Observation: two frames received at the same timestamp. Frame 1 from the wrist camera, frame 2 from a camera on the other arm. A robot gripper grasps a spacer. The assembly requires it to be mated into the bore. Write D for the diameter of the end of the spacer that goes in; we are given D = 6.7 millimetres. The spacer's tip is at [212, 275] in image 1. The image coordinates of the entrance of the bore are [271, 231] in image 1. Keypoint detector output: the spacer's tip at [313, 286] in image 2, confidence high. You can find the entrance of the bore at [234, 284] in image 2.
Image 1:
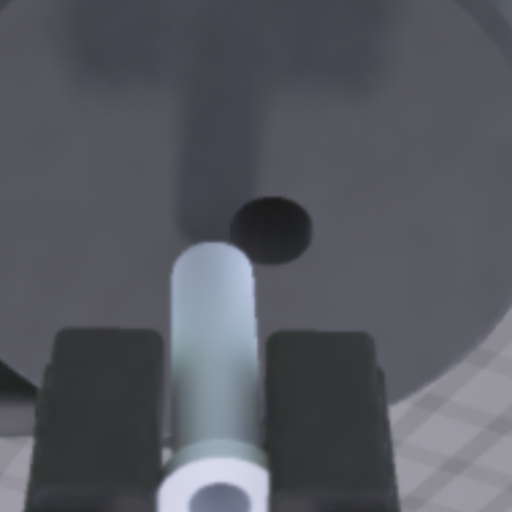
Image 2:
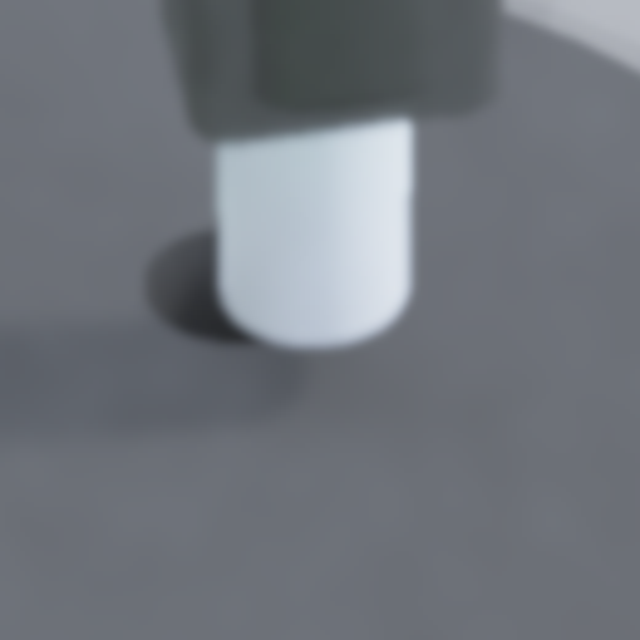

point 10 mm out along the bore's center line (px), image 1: [274, 301]
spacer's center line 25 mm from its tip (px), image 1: [218, 466]
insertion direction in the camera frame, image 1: [0.00, -0.65, 0.76]
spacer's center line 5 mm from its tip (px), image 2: [313, 176]
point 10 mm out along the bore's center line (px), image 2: [239, 71]
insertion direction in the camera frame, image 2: [0.01, 0.72, 0.70]
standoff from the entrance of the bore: 4 mm
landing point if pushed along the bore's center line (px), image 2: [310, 362]
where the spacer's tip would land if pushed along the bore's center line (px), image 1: [212, 250]

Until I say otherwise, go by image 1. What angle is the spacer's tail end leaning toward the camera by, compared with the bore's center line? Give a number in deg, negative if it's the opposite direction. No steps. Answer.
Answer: 2

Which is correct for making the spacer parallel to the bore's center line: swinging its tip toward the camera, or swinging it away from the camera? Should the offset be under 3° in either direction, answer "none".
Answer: none

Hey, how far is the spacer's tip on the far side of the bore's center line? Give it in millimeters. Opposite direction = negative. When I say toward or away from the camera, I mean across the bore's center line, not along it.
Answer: 2

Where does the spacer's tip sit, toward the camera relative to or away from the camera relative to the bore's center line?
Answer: away

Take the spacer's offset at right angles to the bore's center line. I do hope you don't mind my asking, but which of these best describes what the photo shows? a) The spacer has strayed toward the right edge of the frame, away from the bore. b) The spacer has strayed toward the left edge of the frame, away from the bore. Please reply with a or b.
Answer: b

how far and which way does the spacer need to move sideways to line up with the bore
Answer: 5 mm right

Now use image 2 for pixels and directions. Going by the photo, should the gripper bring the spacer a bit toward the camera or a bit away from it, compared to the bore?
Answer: A bit away from the camera, 4 mm.
